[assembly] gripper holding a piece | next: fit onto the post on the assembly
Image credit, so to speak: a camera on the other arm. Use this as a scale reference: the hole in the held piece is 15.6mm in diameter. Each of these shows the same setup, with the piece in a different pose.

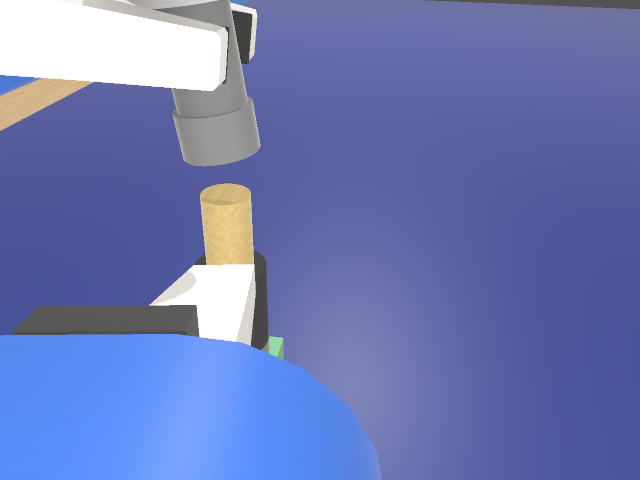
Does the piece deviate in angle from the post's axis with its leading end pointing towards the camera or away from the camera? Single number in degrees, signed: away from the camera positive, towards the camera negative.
-3.1

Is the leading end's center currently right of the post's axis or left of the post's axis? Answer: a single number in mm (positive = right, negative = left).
0
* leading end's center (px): (222, 152)
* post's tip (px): (225, 194)
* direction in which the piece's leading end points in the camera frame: [0.12, 0.87, 0.47]

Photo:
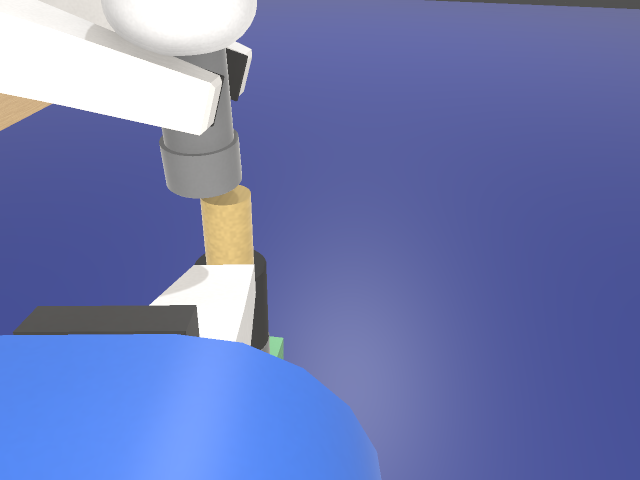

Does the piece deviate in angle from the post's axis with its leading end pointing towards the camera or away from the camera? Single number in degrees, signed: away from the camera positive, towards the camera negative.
4.7

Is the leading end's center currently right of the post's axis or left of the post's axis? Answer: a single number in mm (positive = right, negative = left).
-5
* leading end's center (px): (204, 179)
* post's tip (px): (225, 194)
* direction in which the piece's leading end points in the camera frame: [0.00, 0.82, 0.58]

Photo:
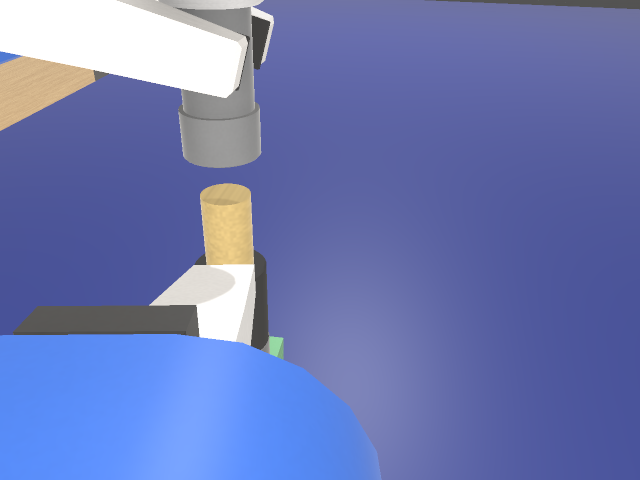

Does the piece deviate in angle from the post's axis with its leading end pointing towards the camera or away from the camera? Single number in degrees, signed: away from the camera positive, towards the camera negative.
0.0

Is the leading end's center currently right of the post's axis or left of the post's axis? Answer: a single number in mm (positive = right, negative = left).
0
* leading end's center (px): (222, 153)
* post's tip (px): (225, 194)
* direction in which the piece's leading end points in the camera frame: [-0.02, 0.86, 0.50]

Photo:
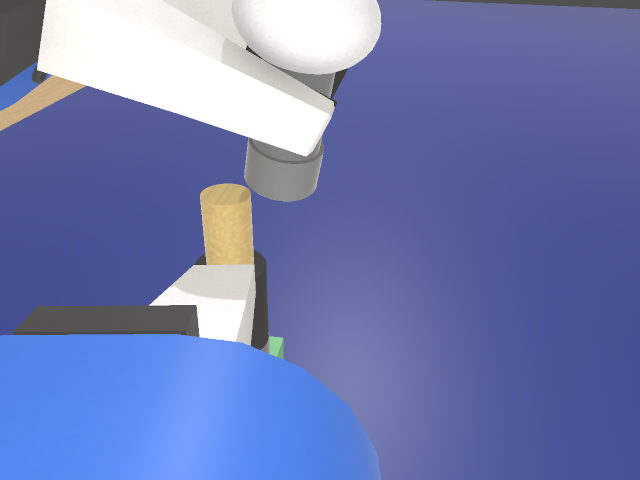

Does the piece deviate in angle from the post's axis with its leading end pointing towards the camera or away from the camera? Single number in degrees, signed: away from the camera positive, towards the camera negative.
11.4

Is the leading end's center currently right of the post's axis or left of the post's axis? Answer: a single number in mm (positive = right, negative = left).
16
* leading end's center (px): (280, 179)
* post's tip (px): (225, 194)
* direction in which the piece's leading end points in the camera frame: [-0.18, 0.75, 0.64]

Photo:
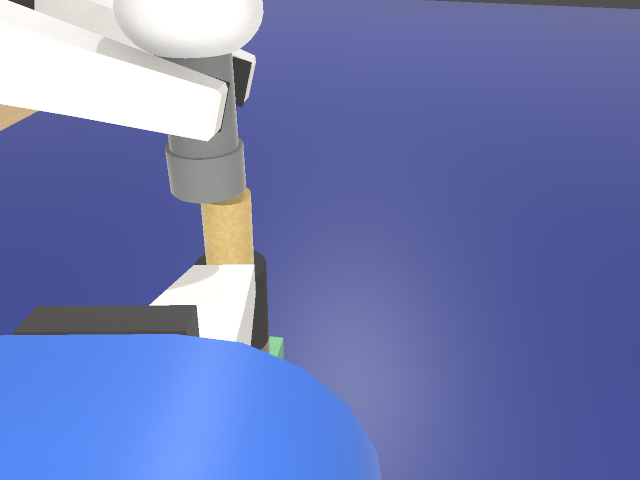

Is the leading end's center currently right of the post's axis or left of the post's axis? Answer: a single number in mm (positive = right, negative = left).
-5
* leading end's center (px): (208, 187)
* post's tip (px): (225, 194)
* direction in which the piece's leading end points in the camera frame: [0.00, 0.86, 0.50]

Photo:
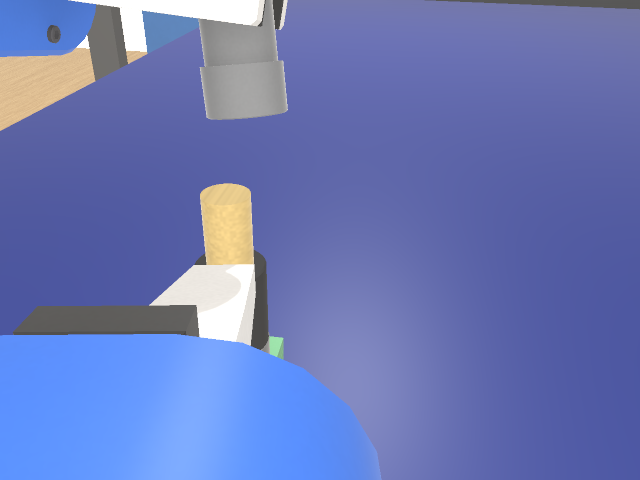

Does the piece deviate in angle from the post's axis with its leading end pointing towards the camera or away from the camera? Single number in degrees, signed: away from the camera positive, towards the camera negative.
-12.8

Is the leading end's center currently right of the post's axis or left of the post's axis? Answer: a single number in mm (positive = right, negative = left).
7
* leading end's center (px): (247, 114)
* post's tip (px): (225, 194)
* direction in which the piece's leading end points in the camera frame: [0.08, 0.95, 0.31]
